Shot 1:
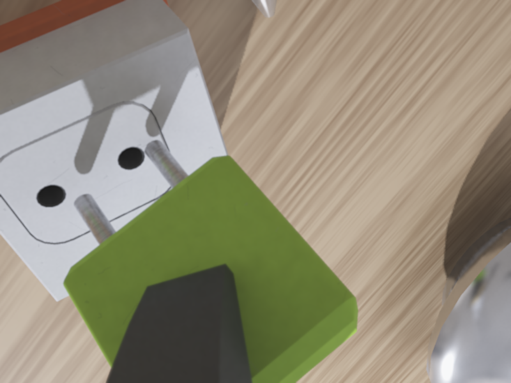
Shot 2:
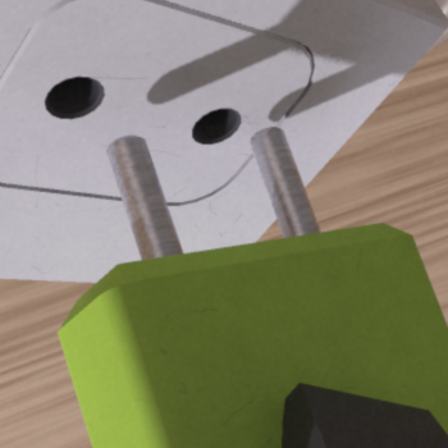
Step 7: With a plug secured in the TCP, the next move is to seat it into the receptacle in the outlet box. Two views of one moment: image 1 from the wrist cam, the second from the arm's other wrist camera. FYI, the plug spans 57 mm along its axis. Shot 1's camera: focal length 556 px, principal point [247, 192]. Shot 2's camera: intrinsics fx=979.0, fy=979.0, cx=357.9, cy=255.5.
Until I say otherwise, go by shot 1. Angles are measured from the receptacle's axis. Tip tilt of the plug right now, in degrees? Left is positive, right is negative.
+9°
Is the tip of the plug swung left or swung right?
It's swung left.
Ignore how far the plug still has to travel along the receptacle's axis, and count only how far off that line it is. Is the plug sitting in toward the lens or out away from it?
in
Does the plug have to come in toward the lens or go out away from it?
out
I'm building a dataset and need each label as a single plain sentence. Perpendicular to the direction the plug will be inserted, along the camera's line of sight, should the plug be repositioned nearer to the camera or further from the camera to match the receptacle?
It should be repositioned further from the camera.
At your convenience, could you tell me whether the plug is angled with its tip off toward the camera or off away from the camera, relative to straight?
Toward
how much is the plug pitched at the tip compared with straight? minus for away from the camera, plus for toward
+14°
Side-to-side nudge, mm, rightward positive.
-5.4 mm
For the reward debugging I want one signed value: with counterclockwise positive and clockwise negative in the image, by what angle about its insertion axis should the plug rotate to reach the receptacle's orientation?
-10°
